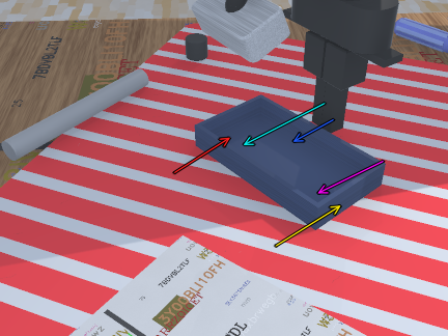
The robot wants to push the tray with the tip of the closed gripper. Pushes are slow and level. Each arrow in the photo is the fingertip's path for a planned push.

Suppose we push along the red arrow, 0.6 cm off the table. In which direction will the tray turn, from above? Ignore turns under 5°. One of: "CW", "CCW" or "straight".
CW

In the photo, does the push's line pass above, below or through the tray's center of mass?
Above it

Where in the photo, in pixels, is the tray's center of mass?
(284, 158)

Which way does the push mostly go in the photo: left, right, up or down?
right
